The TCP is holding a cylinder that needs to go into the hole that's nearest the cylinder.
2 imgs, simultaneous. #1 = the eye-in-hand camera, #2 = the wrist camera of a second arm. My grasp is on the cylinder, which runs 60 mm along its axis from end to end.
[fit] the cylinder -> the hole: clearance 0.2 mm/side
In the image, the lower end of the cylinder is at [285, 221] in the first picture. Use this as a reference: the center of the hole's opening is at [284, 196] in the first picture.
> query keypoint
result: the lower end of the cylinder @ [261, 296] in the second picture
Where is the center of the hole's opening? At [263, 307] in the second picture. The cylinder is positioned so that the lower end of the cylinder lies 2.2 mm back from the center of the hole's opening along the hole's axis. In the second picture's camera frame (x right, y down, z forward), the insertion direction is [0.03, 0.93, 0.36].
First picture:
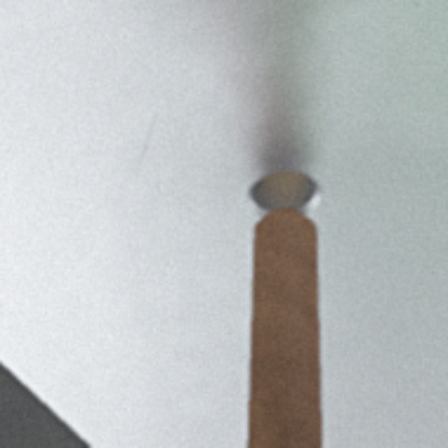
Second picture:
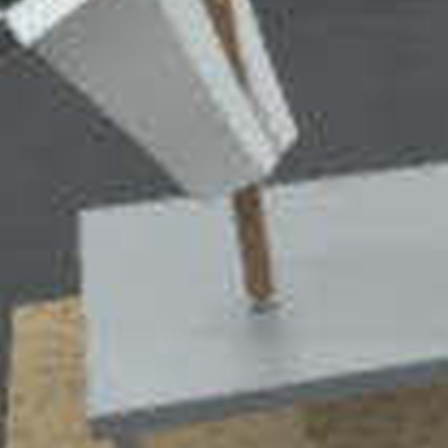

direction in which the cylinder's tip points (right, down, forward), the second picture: [0.04, 0.90, 0.43]
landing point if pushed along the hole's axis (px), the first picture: [283, 196]
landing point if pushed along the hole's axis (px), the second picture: [262, 307]
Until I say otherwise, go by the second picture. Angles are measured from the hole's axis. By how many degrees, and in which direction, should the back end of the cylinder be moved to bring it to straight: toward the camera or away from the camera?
4°, away from the camera
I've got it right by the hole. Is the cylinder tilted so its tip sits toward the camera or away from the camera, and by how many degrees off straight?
Tip away from the camera, 4°
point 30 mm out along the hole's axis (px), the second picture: [245, 159]
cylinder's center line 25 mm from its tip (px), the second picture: [243, 177]
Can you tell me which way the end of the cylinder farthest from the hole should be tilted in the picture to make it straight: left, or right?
Right
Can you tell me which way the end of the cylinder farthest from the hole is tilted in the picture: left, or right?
Left
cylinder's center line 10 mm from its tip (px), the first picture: [285, 353]
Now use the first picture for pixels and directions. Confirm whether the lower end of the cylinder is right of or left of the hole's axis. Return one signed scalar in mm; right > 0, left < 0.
0.0
